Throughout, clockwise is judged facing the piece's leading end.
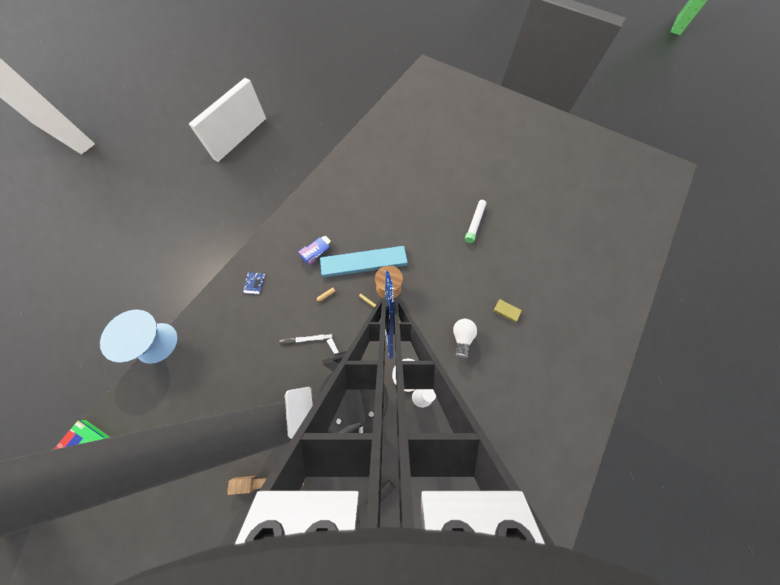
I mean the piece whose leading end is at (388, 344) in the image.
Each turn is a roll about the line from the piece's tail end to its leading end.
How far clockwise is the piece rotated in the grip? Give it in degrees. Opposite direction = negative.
5.3
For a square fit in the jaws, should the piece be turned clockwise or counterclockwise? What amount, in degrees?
counterclockwise, 5.3°
